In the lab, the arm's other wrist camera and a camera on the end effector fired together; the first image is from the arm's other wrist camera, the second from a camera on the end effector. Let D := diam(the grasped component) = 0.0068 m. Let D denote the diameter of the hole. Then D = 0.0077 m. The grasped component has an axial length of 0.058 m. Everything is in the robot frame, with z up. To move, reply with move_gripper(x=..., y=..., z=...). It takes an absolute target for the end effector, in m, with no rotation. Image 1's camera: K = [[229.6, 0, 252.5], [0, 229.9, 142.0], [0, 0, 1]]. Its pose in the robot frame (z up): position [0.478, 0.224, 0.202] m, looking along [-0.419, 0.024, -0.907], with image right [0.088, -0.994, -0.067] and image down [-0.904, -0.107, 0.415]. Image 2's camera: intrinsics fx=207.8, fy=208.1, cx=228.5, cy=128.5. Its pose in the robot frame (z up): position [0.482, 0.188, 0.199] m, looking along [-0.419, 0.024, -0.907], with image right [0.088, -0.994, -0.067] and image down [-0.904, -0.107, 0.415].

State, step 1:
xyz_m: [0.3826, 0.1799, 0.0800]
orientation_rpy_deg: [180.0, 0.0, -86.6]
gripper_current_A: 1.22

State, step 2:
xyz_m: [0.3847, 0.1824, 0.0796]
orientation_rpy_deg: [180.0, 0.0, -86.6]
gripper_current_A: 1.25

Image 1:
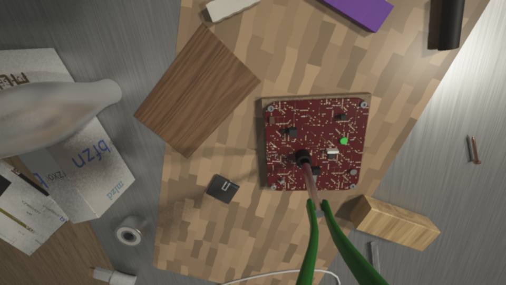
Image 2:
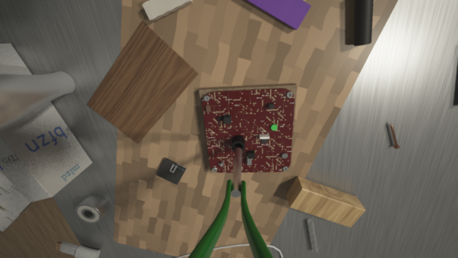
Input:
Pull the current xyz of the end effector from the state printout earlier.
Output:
[0.3847, 0.1824, 0.0796]
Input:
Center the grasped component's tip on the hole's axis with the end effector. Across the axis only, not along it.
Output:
move_gripper(x=0.3847, y=0.1828, z=0.0796)
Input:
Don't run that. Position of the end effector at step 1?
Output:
[0.3826, 0.1799, 0.0800]
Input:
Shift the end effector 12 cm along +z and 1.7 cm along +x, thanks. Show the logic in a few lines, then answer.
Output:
Now at [0.3847, 0.1824, 0.0796]
Move by [0.0170, 0.0000, 0.1200]
x: 0.3847 + 0.0170 = 0.4017
y: 0.1824 + 0.0000 = 0.1824
z: 0.0796 + 0.1200 = 0.1996
Final answer: move_gripper(x=0.4017, y=0.1824, z=0.1996)
